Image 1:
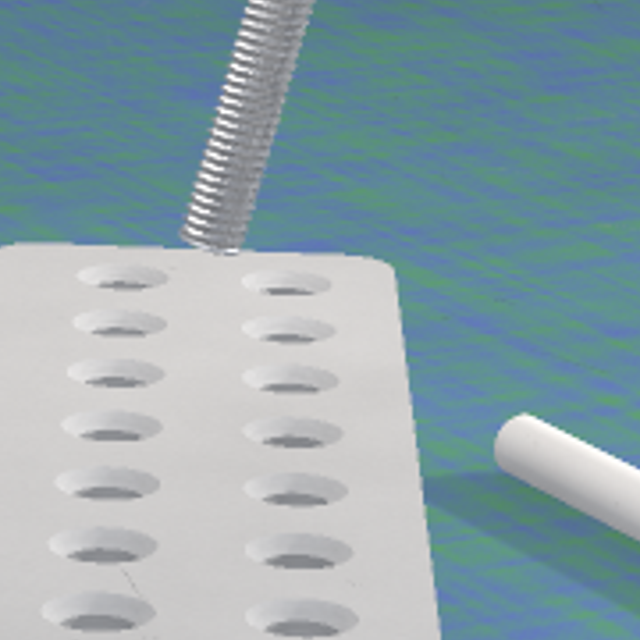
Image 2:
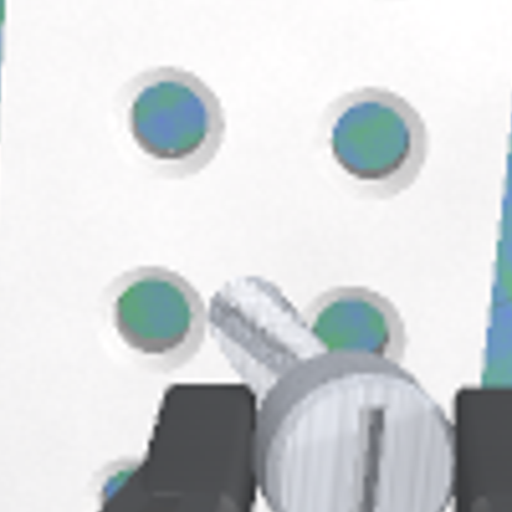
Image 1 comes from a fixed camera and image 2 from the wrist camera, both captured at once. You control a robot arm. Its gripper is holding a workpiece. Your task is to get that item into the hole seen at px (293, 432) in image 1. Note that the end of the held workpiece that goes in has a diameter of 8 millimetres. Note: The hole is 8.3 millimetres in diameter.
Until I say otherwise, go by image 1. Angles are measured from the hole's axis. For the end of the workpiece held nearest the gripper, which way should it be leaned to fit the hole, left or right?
left
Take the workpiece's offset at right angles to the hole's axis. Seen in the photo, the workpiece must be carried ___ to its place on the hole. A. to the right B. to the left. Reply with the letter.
A
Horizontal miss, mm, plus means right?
-10.9 mm
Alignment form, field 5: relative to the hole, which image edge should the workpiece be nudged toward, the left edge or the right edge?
Right edge
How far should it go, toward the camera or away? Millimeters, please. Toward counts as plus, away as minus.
+7.2 mm
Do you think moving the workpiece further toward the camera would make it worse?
No
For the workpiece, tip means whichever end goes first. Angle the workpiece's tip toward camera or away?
away
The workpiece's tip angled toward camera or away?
toward
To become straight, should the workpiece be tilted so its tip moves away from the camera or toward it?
It should be tilted so its tip moves away from the camera.
